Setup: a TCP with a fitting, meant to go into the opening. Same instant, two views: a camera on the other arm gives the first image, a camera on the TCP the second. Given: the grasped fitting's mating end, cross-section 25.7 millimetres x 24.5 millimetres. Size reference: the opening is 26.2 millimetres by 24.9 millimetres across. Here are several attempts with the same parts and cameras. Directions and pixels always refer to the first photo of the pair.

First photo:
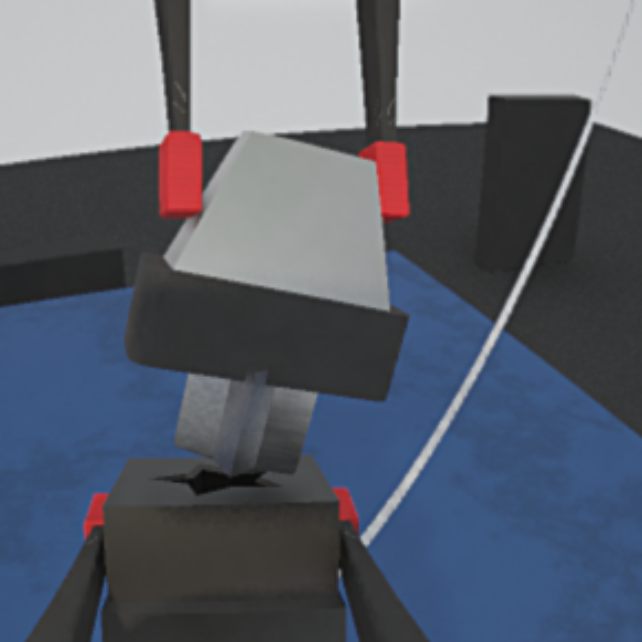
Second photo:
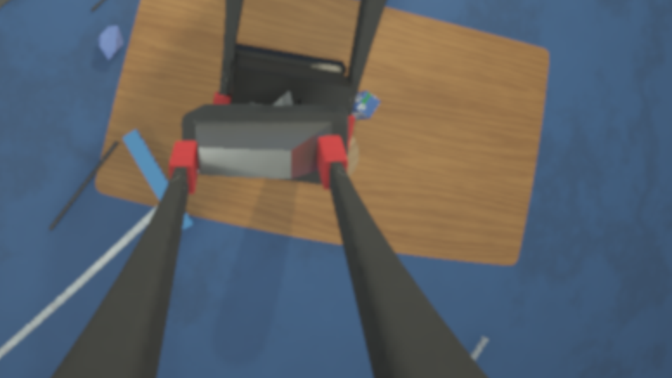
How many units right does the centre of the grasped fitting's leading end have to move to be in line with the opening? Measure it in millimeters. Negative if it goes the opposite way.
-3.3

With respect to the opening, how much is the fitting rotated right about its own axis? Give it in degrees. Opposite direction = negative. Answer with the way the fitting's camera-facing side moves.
12

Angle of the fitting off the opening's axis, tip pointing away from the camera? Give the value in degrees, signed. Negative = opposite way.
10

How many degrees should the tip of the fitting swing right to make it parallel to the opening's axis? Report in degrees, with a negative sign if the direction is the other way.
14
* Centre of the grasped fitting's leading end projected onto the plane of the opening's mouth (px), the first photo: (236, 482)

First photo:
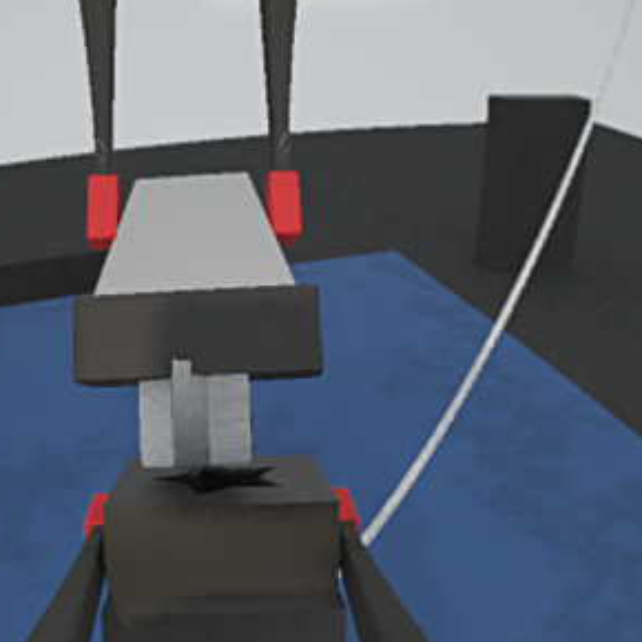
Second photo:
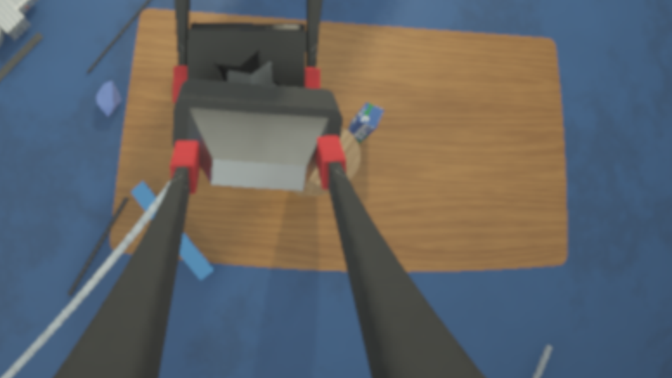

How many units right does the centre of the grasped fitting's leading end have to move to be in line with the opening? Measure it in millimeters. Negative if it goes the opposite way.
3.8

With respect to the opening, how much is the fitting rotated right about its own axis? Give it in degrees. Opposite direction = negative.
-4

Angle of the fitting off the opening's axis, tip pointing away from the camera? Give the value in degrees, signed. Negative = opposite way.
-11

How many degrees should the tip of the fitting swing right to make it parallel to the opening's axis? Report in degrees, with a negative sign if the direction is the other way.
-1
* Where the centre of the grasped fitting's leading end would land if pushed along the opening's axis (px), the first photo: (203, 477)

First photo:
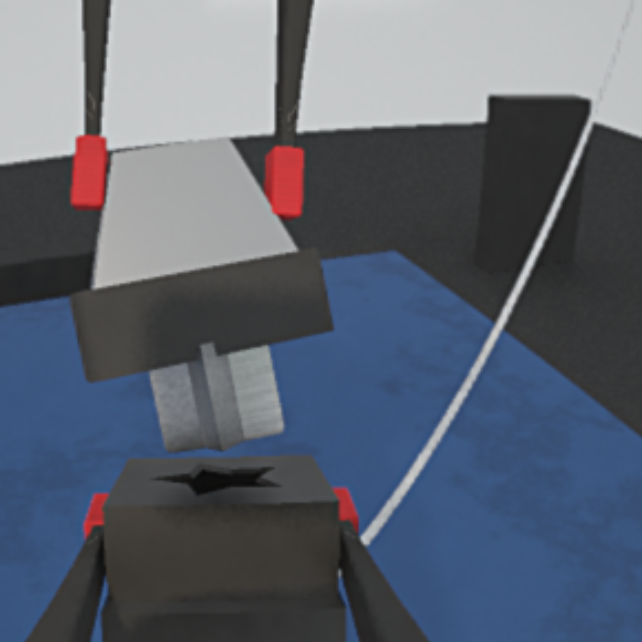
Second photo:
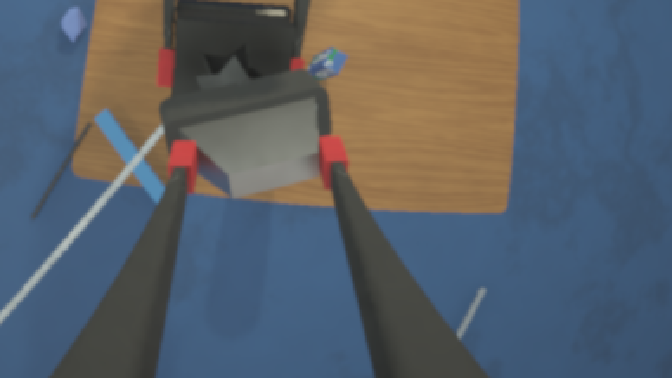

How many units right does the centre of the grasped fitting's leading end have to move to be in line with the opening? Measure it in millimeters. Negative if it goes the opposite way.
-1.5

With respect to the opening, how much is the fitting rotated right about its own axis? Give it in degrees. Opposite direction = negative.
14

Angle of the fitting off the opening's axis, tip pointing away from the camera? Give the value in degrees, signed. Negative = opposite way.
-1

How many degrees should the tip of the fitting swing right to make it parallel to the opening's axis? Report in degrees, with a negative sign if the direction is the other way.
-10
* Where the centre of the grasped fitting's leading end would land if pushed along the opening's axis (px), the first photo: (227, 475)

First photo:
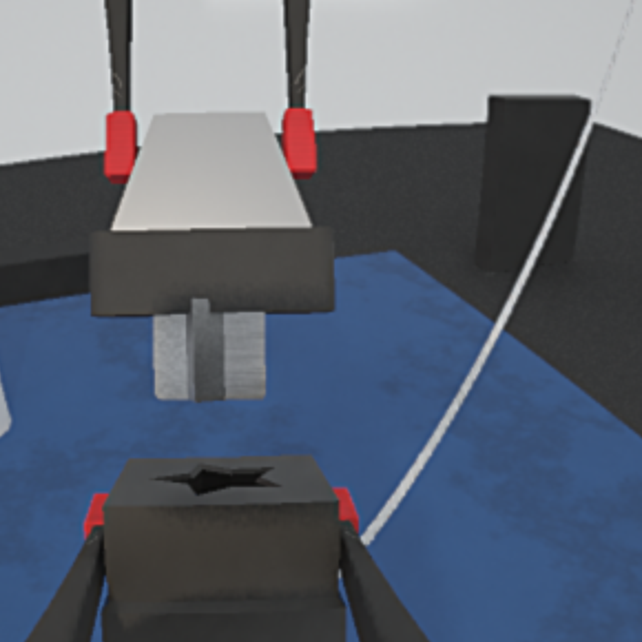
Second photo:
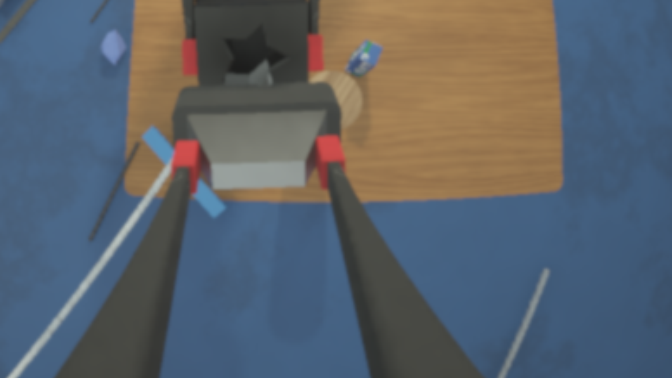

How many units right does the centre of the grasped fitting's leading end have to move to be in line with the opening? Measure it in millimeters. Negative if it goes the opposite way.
0.8

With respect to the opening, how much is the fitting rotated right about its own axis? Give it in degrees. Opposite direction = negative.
0

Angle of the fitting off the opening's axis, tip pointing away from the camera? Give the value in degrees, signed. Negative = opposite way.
-3

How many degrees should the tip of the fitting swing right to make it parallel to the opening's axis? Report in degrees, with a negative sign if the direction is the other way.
0
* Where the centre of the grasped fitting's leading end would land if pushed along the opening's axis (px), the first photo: (216, 469)
